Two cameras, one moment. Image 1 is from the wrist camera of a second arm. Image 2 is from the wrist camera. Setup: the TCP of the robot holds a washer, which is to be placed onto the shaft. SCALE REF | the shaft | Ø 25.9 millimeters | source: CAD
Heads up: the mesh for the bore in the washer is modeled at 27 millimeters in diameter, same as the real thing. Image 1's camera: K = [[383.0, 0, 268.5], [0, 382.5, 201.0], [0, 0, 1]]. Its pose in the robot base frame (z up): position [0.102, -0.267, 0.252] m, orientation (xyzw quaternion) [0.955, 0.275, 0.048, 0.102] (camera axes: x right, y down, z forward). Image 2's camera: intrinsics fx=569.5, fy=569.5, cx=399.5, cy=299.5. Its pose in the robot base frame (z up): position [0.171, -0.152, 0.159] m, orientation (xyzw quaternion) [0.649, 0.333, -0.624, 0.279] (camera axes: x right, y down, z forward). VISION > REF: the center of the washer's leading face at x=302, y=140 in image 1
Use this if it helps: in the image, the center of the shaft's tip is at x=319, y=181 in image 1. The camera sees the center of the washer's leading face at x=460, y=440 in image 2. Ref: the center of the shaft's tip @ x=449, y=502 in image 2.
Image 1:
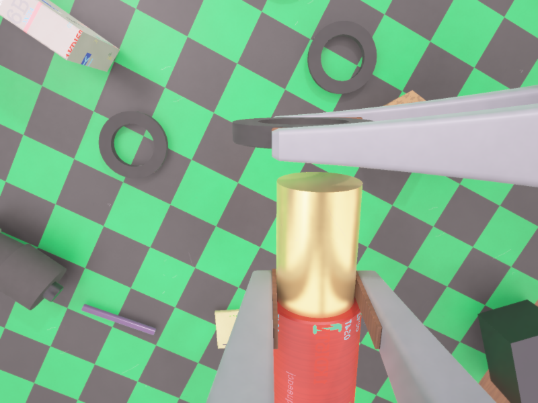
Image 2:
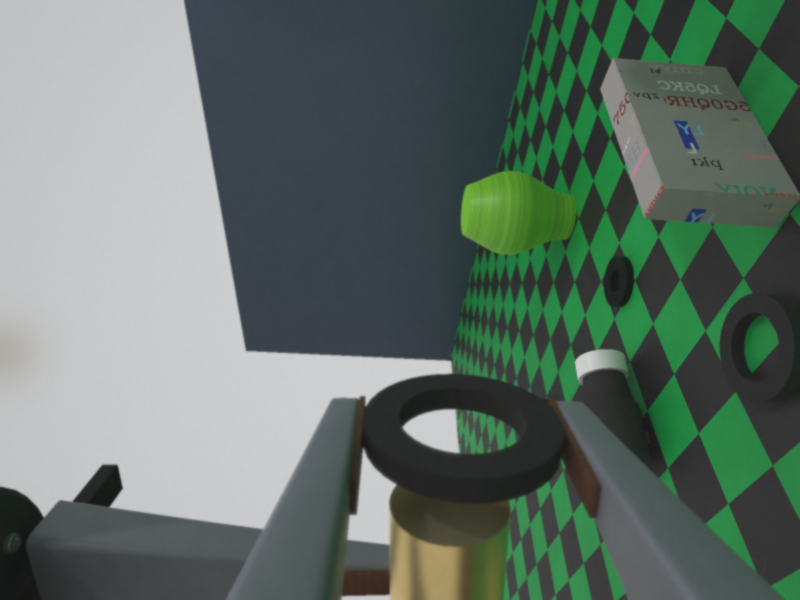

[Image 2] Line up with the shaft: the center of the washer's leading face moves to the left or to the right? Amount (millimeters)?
1.9 mm left

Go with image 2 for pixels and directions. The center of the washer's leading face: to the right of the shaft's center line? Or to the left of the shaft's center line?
Right

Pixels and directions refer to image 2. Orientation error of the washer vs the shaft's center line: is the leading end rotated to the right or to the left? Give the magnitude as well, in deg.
1.2° left

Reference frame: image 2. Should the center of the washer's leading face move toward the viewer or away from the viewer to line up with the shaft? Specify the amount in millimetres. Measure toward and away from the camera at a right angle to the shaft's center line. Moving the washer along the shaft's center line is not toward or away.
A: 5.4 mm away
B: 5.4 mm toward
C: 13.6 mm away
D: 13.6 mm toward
B

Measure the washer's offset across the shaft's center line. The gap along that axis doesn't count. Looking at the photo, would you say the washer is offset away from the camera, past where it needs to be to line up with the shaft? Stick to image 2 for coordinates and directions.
Yes
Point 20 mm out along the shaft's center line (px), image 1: x=321, y=114
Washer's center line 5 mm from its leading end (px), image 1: x=303, y=123
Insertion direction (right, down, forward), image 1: [0.00, 0.96, 0.29]
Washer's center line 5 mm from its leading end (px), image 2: x=461, y=420
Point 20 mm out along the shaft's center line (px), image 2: x=452, y=421
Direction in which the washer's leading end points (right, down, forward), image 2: [-0.02, 0.95, 0.32]
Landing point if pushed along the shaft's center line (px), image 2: x=458, y=487
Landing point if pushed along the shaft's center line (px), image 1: x=301, y=179

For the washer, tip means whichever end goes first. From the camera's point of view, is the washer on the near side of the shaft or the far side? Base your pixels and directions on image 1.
The far side.

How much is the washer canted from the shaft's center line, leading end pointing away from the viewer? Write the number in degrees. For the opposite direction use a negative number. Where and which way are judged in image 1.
-1.2
